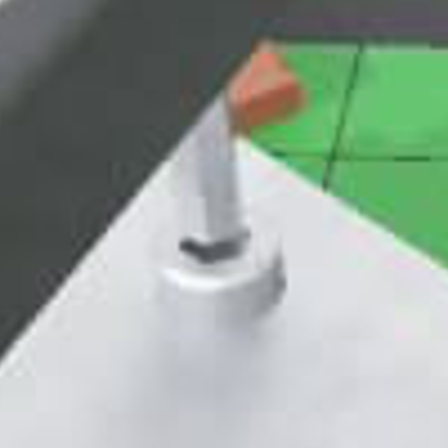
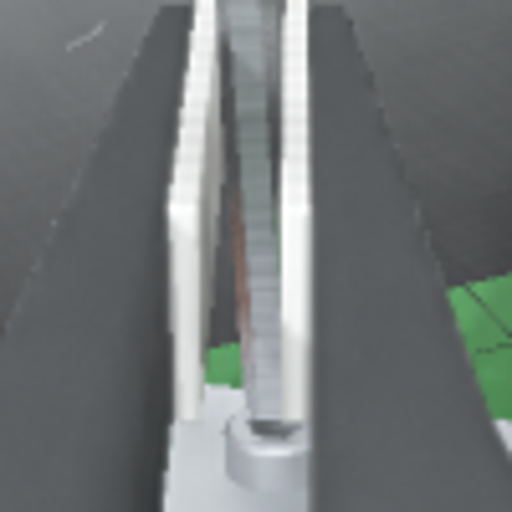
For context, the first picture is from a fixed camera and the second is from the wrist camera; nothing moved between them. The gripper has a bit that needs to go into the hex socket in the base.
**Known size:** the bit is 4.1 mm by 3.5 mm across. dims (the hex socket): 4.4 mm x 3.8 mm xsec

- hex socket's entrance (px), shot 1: (215, 240)
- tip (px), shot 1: (211, 225)
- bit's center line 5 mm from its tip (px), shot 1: (202, 156)
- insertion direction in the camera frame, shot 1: [-0.03, 0.79, 0.61]
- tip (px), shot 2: (273, 410)
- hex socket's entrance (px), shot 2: (275, 423)
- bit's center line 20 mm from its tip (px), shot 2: (255, 154)
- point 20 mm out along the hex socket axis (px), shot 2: (269, 171)
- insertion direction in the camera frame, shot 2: [0.02, 0.92, 0.39]
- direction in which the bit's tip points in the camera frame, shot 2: [0.06, 0.93, 0.37]
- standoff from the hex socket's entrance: 1.2 mm
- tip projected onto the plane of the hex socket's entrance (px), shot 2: (274, 424)
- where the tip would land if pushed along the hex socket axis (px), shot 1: (213, 241)

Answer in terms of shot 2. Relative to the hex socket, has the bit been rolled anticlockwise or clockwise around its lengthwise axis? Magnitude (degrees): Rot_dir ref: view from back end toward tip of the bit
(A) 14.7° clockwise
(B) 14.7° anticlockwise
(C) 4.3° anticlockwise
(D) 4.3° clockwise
B

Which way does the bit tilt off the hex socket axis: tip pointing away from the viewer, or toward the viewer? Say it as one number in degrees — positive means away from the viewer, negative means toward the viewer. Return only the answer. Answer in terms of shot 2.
-0.9
